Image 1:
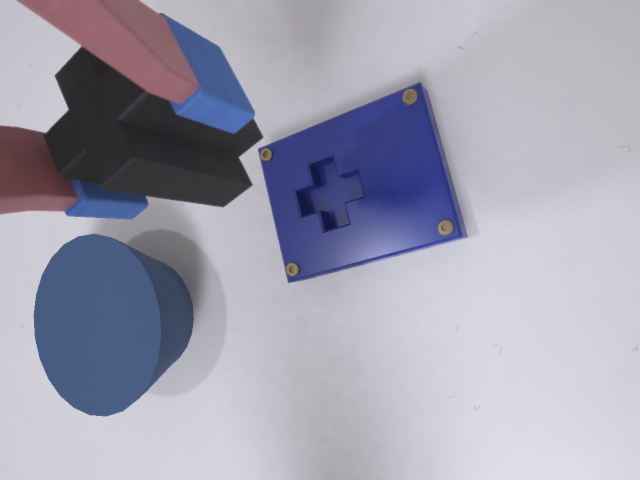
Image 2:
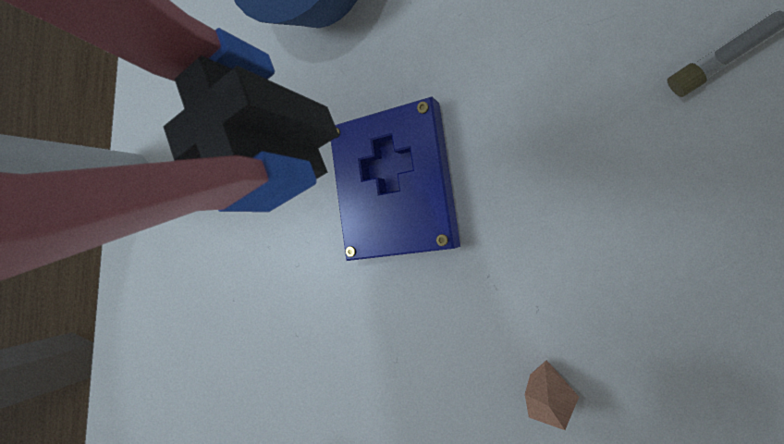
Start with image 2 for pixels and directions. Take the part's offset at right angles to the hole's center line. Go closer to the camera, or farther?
Farther.
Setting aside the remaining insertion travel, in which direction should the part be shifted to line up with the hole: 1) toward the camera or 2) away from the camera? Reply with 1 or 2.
2
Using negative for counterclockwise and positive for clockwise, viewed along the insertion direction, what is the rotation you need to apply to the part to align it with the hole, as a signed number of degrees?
+16°
